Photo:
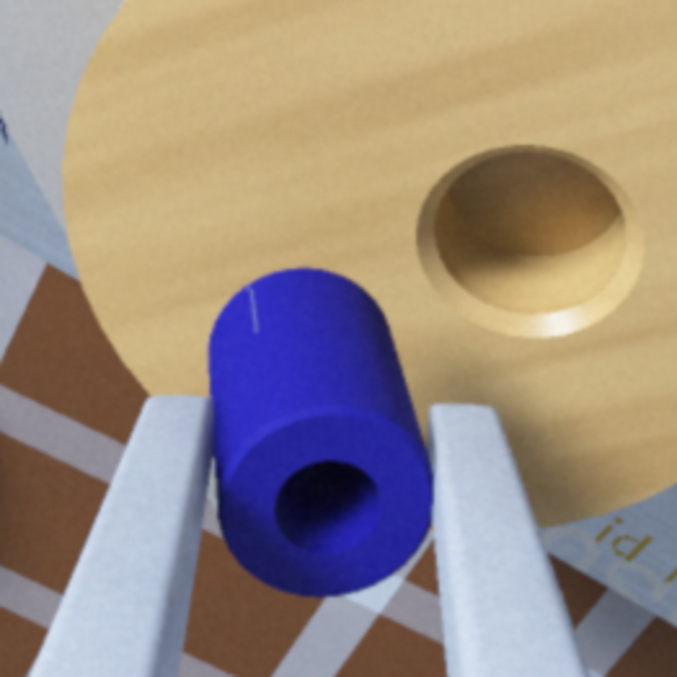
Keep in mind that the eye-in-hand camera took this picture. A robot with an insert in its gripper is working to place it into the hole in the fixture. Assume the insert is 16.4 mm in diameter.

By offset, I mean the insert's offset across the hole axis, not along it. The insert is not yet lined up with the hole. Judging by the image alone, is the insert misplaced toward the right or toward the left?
Toward the left

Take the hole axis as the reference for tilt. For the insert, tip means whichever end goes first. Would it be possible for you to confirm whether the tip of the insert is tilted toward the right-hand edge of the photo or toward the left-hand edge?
It is tilted toward the left-hand edge.

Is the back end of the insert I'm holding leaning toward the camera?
Yes.

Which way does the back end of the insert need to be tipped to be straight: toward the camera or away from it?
The back end needs to be tipped away from the camera.

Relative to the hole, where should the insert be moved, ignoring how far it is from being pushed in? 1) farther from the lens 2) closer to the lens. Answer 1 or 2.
2

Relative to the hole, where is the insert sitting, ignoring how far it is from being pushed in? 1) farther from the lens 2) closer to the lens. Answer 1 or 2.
1

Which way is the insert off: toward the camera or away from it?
Away from the camera, 6.9 mm.
